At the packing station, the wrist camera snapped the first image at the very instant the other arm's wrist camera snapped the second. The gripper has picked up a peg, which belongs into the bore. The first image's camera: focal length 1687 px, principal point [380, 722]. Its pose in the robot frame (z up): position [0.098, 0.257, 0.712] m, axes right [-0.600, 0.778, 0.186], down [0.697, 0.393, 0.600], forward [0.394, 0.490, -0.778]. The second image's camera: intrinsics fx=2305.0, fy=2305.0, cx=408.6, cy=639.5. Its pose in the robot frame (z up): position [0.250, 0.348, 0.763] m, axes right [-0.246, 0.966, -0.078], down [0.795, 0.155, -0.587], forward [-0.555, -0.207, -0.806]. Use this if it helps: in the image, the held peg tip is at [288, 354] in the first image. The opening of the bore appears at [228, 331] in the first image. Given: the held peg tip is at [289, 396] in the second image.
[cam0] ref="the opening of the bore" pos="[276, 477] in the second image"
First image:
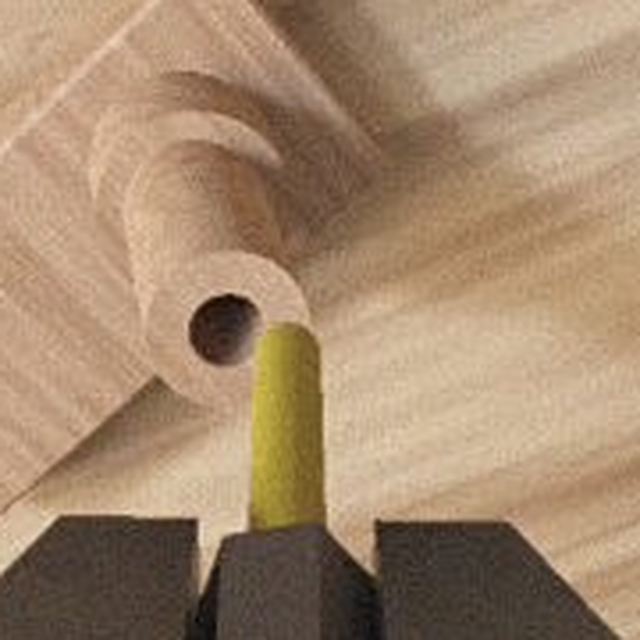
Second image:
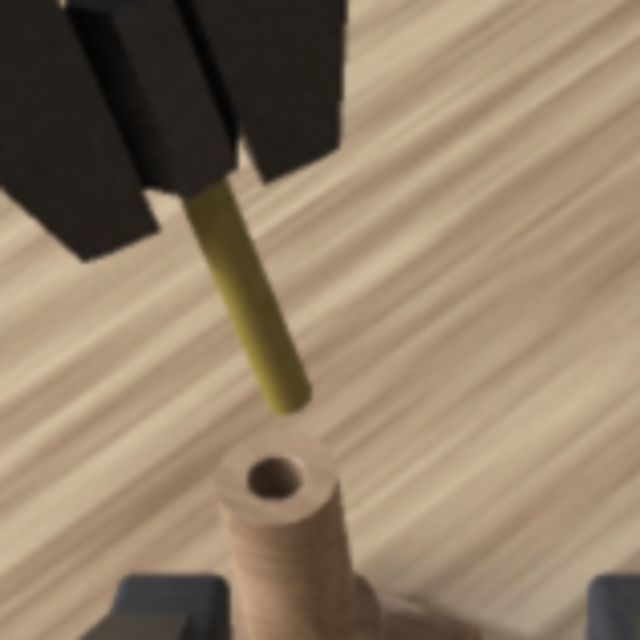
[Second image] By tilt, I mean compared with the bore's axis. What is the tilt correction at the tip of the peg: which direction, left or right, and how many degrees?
Left, 9°

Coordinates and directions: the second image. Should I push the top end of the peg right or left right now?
Right

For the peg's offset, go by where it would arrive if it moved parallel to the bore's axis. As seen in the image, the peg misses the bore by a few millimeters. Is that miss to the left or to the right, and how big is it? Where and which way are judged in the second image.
To the right, 2 mm

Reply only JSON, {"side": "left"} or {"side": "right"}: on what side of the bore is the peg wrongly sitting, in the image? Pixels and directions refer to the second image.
{"side": "right"}

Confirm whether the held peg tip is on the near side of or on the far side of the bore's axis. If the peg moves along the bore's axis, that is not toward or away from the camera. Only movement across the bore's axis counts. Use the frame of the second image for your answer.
far side
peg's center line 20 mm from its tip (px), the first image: [287, 513]
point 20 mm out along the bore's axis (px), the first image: [270, 483]
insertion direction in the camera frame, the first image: [-0.19, -0.60, 0.78]
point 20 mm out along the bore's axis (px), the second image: [245, 317]
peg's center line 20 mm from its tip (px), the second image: [222, 234]
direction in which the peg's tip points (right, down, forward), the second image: [0.22, 0.55, 0.80]
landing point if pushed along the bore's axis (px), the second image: [299, 453]
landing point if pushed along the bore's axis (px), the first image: [271, 304]

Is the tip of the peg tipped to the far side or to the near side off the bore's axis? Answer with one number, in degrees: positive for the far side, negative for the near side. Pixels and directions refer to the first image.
4

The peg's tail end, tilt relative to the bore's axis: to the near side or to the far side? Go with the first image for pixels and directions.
near side
